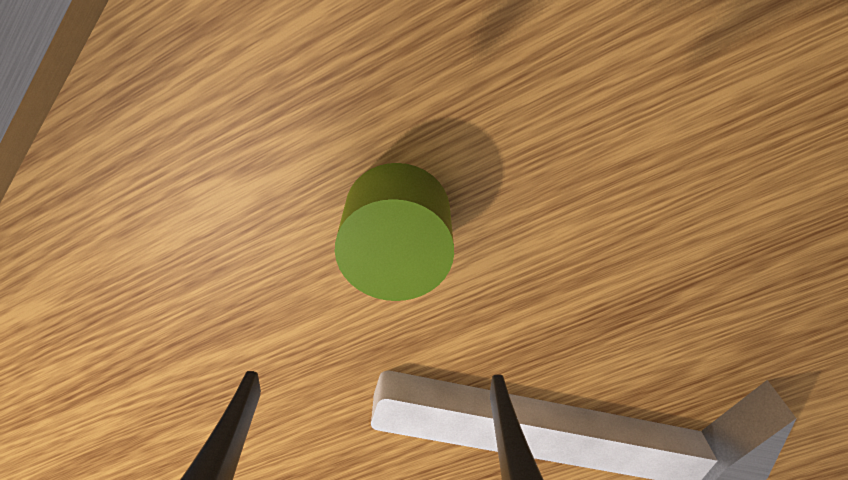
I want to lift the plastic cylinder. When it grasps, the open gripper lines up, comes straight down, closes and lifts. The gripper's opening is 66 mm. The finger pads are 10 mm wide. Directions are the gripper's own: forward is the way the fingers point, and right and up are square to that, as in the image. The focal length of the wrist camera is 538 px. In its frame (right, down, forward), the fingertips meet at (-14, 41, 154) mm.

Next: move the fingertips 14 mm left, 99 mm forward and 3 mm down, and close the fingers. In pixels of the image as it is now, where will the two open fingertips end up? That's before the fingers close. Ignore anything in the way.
(284, 222) and (432, 225)

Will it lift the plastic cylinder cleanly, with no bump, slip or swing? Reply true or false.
false

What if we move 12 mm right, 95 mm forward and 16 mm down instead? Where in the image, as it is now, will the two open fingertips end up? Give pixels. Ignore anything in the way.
(344, 253) and (489, 256)

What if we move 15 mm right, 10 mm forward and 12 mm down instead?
(321, 388) and (532, 391)

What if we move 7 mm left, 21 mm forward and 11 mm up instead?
(249, 307) and (463, 310)

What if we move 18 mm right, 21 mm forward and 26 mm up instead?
(327, 266) and (550, 270)

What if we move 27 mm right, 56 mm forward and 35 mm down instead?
(372, 344) and (532, 346)

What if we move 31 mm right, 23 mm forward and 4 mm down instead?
(374, 339) and (575, 342)
